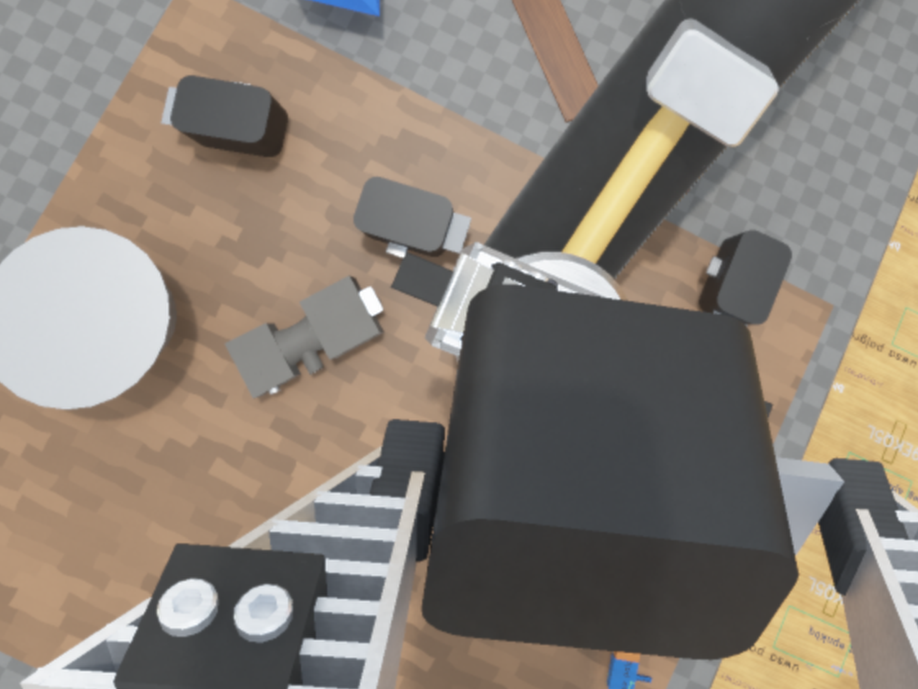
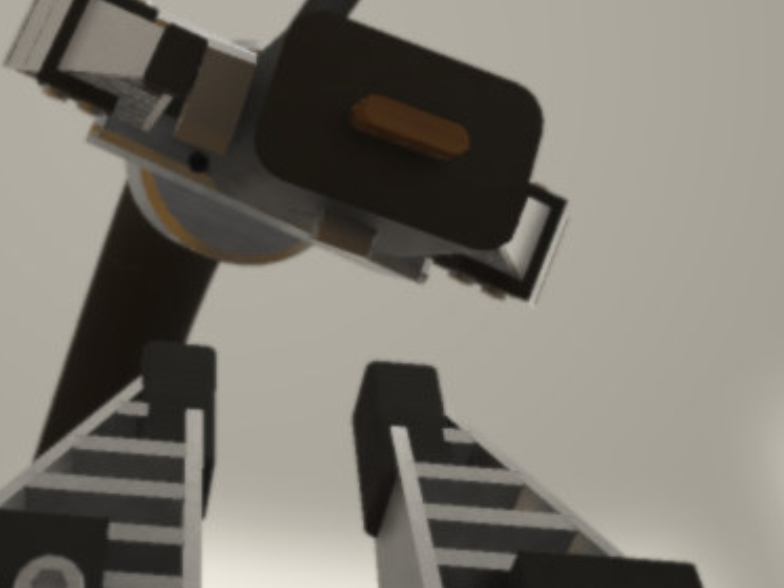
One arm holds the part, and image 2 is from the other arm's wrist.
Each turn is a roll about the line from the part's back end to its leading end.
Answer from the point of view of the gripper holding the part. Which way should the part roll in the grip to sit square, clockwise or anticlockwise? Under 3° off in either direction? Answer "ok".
anticlockwise
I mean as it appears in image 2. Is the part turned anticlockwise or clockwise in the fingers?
anticlockwise
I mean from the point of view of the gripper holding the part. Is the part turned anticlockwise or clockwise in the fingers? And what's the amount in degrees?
clockwise, 5°
